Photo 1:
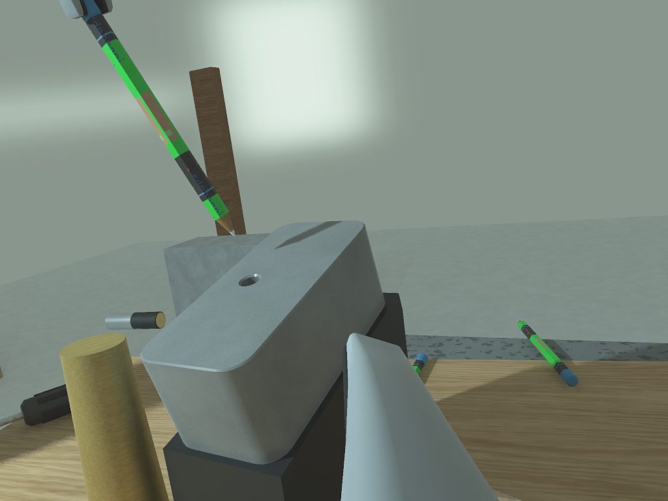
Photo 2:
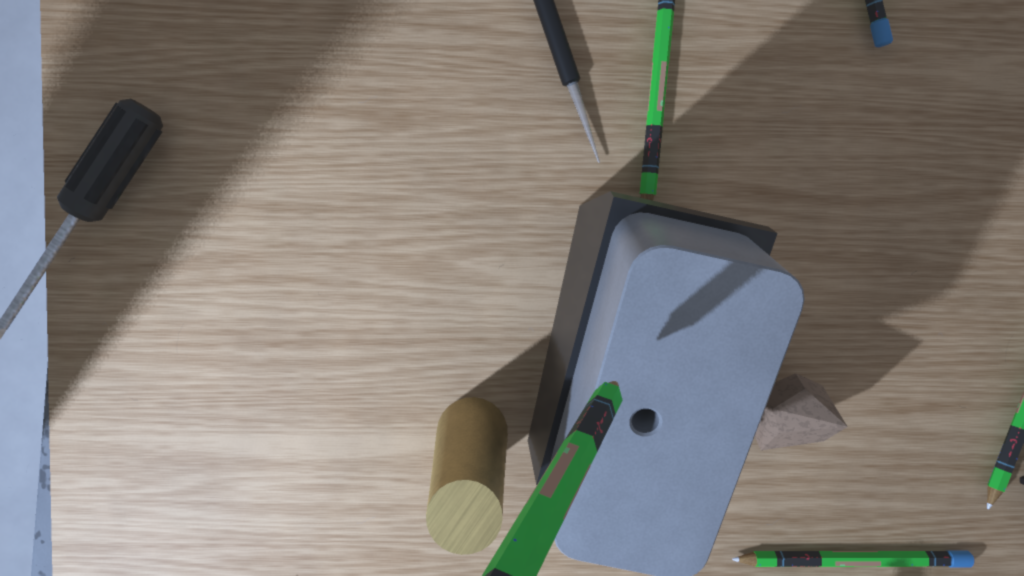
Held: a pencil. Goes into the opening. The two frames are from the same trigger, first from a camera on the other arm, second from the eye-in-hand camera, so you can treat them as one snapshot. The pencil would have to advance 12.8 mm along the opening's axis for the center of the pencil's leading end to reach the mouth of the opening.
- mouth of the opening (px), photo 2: [645, 422]
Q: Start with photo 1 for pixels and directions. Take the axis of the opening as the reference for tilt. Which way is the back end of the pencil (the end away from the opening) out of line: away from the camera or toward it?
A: Away from the camera
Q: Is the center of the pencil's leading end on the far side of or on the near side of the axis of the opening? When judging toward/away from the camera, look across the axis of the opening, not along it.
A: far side
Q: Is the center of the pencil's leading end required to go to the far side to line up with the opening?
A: no
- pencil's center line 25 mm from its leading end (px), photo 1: [204, 189]
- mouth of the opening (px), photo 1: [249, 280]
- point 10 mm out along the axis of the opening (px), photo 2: [651, 438]
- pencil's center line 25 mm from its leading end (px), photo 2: [597, 415]
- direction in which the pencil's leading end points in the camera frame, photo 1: [0.50, 0.83, 0.23]
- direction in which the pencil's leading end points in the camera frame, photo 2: [0.33, -0.22, 0.92]
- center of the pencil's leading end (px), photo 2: [616, 381]
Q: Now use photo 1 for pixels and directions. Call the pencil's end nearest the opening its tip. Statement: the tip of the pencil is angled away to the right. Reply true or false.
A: true
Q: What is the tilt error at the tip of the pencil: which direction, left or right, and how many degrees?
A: Right, 12.3°
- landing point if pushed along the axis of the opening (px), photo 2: [611, 362]
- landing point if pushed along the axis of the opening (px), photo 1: [243, 260]
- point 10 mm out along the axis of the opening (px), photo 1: [242, 260]
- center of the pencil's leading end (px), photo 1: [234, 235]
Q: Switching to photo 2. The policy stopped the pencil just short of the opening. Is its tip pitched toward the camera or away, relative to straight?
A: Its tip is pitched away from the camera.
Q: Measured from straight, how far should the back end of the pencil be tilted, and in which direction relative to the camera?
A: 10.1°, away from the camera
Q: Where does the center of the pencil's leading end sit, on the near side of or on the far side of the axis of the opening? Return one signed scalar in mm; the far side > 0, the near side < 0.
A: -22.6
